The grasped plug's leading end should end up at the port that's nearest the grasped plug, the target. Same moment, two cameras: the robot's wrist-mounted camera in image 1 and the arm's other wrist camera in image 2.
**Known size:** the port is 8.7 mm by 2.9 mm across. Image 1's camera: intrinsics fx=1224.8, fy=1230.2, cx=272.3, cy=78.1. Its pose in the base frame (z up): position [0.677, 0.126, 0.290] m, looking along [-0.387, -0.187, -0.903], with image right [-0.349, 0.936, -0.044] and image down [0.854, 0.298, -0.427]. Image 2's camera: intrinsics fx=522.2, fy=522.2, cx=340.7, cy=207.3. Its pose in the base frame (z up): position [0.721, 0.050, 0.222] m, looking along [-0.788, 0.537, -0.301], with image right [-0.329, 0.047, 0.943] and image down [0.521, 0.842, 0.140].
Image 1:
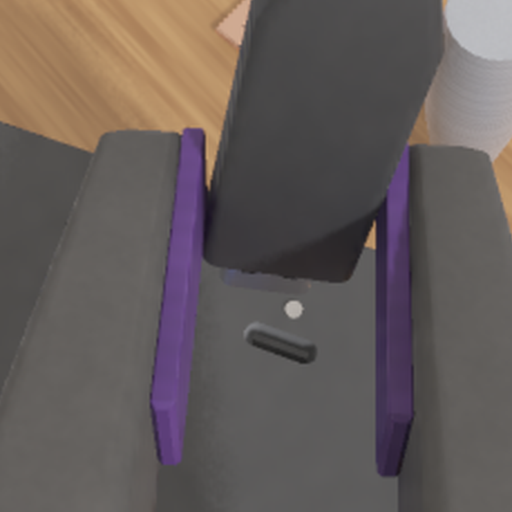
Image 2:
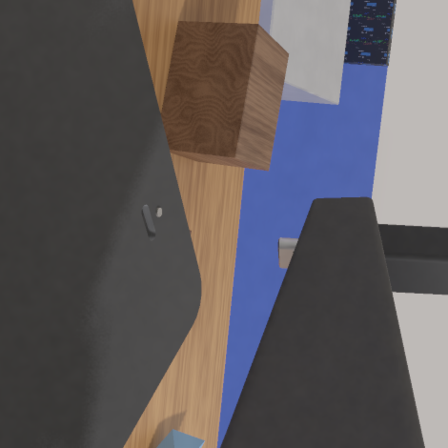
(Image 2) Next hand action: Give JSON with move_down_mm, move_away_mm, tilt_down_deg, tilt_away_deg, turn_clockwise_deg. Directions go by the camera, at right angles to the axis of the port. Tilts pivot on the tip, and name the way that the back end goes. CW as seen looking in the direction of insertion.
{"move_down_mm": -4.2, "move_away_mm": 4.9, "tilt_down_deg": 1, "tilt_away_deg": -11, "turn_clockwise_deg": 17}
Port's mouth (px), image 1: (280, 343)
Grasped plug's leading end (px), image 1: (264, 280)
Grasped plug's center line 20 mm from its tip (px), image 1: (306, 146)
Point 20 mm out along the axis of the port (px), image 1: (284, 267)
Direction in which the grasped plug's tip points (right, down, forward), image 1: [-0.17, 0.64, 0.75]
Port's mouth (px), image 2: (148, 223)
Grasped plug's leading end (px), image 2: (279, 253)
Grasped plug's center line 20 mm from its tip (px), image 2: (383, 258)
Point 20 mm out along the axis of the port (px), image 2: (238, 229)
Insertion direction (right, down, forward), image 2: [-0.98, -0.06, 0.17]
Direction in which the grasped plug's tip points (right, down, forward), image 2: [-1.00, -0.06, -0.02]
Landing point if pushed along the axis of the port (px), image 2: (133, 242)
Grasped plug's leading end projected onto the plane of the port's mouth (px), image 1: (263, 396)

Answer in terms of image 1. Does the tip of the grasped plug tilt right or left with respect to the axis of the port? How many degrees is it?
Left, 8.8 degrees

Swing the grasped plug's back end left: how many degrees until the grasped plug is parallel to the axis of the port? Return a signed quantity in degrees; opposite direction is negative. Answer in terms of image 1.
8.8
